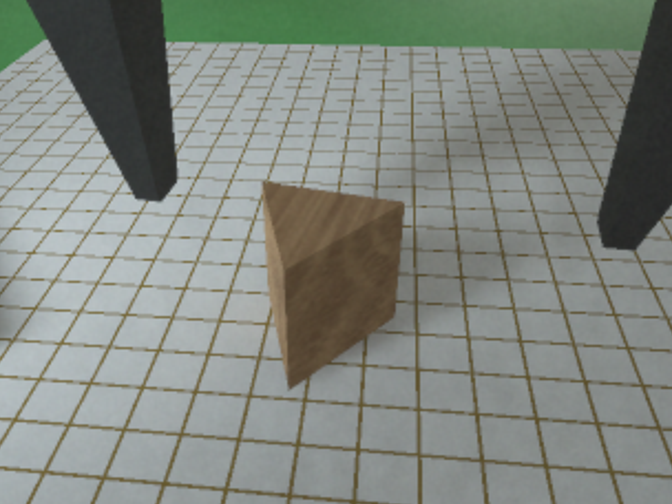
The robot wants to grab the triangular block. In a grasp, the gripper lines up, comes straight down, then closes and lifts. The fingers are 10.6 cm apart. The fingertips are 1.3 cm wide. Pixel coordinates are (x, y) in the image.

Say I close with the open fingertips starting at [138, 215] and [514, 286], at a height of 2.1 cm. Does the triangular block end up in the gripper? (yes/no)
yes
